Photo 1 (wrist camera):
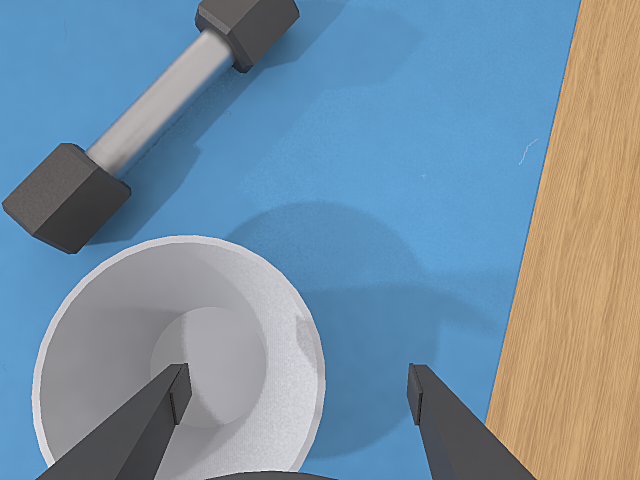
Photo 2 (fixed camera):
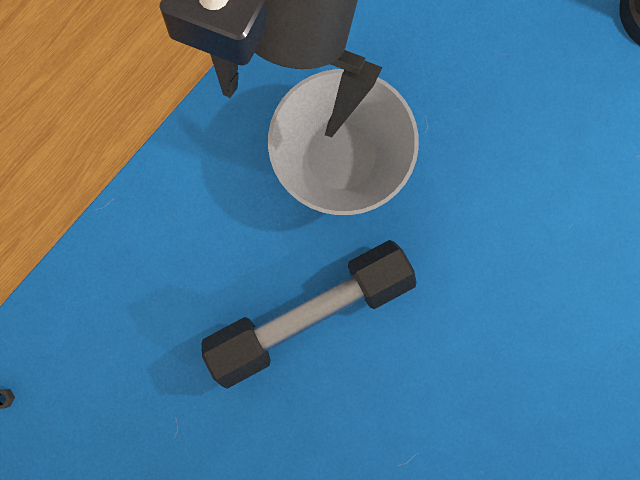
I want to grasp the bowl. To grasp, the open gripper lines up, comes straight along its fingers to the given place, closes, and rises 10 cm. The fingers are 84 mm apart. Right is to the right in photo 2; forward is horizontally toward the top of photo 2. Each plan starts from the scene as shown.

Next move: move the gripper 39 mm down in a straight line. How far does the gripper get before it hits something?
All the way

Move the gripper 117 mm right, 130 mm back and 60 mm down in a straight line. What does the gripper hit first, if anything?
The bowl

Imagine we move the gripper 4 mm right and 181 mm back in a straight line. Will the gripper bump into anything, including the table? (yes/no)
no
